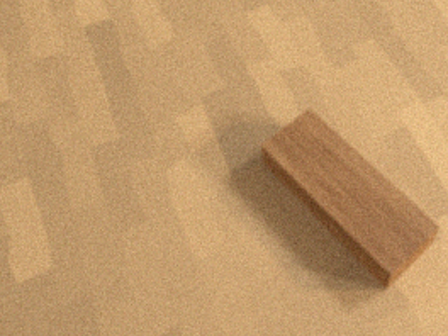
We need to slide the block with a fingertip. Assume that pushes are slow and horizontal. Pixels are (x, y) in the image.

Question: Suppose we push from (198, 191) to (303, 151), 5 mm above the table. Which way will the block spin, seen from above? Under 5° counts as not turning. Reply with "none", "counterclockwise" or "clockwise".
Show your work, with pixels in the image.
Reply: In the image, it goes mostly right.
The center of mass is at (345, 193).
The push's line passes above the center of mass.
Pushing right, above the center of mass, turns it clockwise.
Answer: clockwise
